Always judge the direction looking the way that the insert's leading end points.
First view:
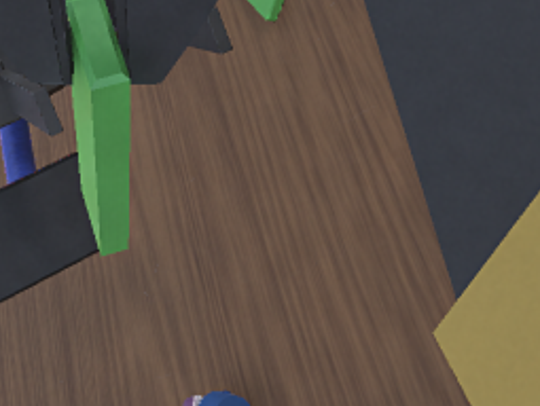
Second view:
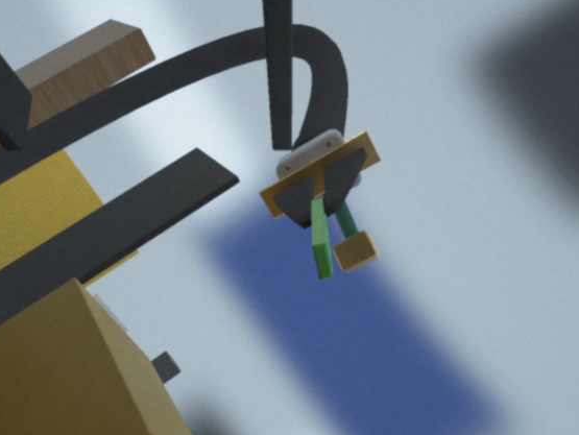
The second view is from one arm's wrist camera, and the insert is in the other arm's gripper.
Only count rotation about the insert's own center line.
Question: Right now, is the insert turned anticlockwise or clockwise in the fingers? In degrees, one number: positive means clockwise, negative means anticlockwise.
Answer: -17
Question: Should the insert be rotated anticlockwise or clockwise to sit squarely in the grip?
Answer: clockwise
